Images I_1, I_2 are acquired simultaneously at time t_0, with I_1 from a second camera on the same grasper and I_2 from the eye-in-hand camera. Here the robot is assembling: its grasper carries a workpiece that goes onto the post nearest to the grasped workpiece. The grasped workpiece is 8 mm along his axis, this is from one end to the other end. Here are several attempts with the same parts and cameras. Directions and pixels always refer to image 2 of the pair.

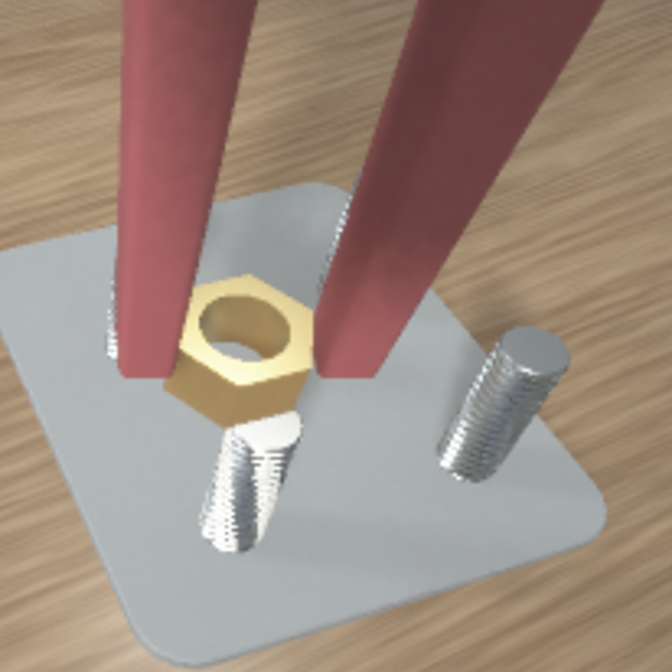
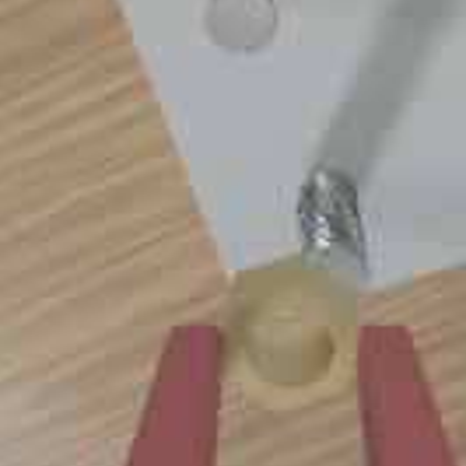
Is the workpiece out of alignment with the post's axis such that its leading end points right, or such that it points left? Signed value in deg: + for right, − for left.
-1
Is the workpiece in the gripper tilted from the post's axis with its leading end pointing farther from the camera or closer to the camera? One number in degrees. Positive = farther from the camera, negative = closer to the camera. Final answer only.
-1
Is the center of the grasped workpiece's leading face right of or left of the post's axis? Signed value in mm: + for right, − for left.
-6.6
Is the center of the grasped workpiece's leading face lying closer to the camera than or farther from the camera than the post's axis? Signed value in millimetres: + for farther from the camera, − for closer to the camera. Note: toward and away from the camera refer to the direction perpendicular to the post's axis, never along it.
-0.6

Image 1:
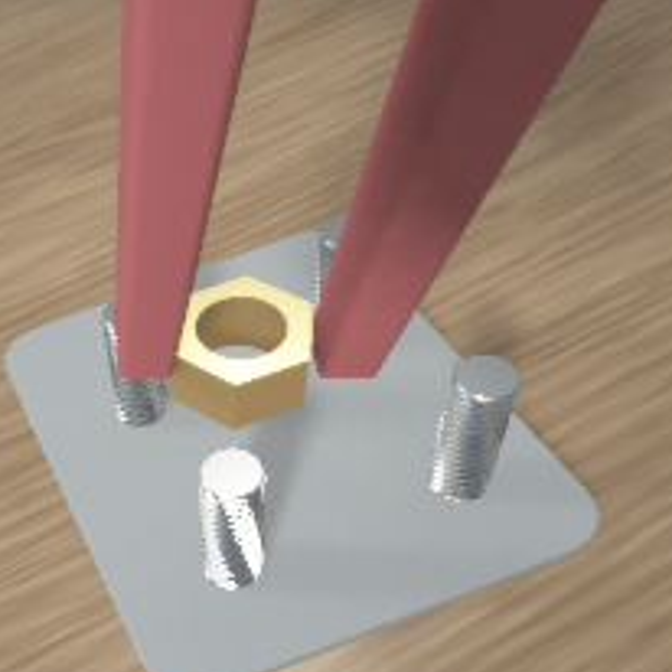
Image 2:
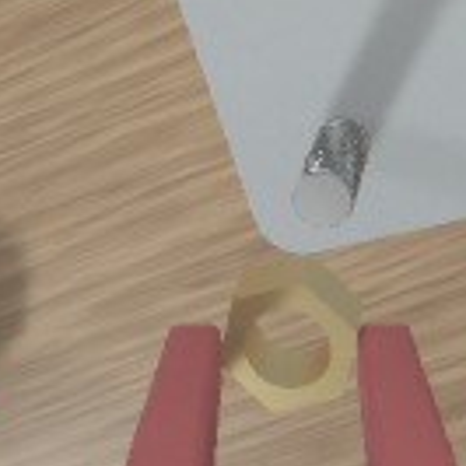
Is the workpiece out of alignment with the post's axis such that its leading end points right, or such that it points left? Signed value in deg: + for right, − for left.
-2
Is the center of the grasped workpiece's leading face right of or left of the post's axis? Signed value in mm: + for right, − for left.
1.7
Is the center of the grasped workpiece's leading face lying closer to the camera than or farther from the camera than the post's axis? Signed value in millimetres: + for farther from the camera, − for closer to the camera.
4.7

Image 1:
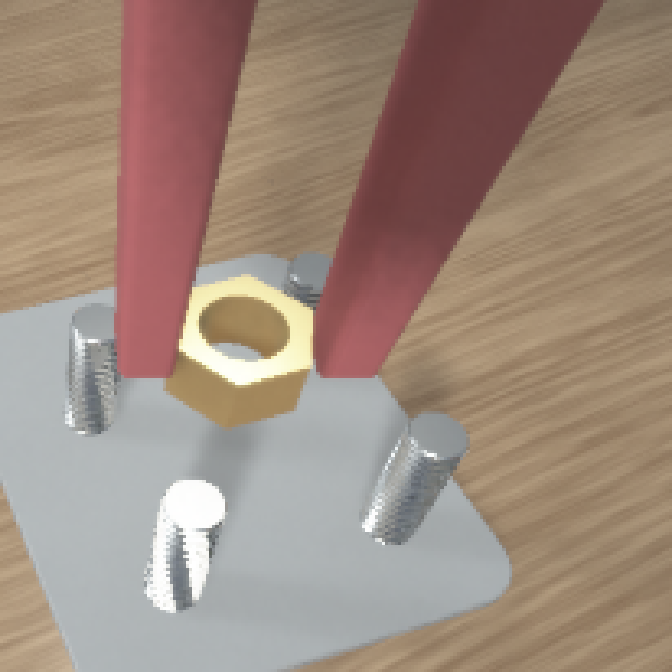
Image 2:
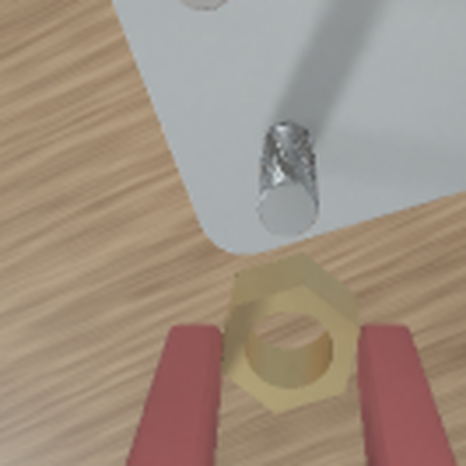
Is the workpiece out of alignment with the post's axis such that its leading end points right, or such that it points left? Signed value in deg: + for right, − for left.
0
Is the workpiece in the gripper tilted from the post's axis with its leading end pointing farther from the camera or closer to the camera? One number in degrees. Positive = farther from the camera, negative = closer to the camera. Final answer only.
0
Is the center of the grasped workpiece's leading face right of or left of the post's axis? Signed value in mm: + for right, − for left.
0.0
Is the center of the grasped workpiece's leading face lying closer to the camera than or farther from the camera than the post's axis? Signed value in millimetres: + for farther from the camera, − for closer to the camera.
0.0
